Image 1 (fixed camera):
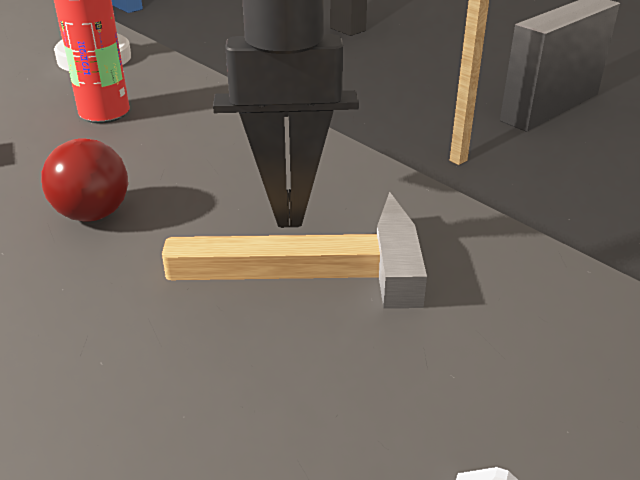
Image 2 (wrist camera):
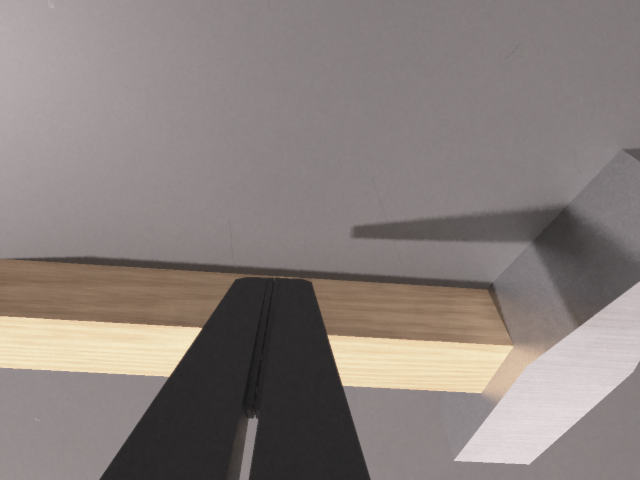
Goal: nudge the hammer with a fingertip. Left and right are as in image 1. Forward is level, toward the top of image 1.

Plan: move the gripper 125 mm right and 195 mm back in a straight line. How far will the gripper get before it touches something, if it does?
About 16 mm
